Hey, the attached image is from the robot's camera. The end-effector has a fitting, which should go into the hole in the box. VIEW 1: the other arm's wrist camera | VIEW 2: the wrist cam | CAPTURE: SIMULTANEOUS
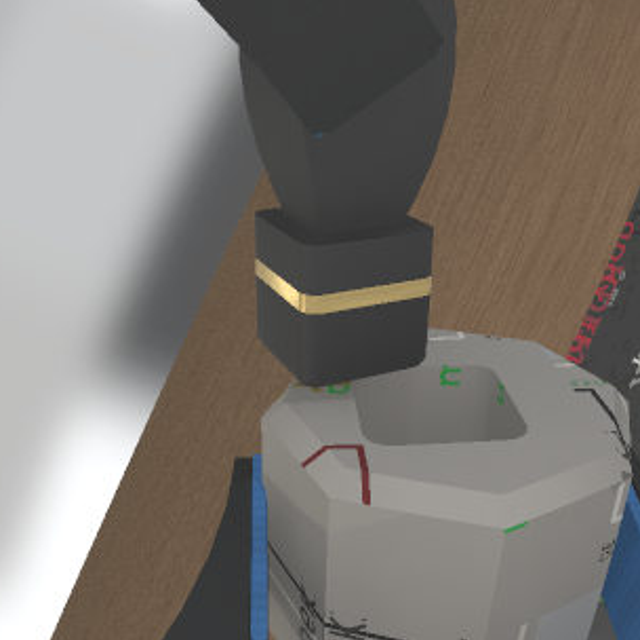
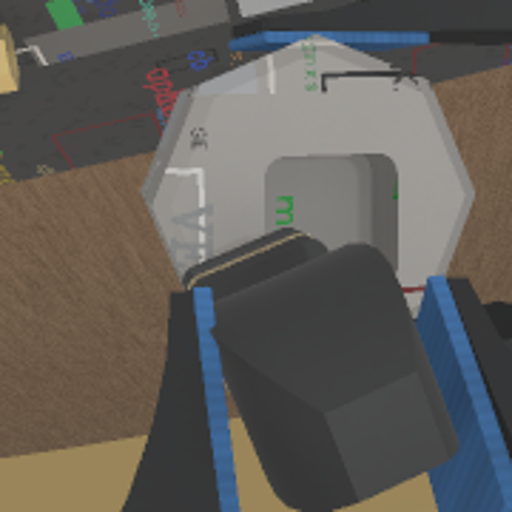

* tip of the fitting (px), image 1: (339, 350)
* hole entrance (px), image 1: (434, 401)
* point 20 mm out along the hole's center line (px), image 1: (445, 248)
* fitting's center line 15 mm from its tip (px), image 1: (341, 245)
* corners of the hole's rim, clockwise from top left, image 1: (347, 368), (490, 364), (534, 438), (364, 446)
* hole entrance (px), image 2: (332, 223)
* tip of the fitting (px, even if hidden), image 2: (259, 304)
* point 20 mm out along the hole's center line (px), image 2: (367, 237)
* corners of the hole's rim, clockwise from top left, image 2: (264, 156), (397, 152), (398, 287), (265, 294)
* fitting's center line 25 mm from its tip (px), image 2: (291, 338)
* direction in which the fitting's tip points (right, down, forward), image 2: [-0.02, 0.09, 1.00]
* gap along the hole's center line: 2.1 mm
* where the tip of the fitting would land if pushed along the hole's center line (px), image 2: (257, 301)
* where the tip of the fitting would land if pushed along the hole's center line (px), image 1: (338, 364)
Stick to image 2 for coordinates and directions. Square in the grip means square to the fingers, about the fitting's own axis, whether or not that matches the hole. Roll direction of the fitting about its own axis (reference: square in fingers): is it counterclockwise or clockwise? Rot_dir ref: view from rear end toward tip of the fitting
counterclockwise
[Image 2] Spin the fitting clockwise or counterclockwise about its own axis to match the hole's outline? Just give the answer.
clockwise
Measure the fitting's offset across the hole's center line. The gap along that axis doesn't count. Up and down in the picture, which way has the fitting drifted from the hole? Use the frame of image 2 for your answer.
Down
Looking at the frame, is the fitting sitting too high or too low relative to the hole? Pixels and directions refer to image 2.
Too low
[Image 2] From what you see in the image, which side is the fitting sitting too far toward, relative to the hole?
The left
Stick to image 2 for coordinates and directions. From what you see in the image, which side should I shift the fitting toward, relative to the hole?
The right
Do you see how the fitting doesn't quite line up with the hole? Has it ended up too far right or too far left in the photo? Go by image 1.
It's ended up too far left.
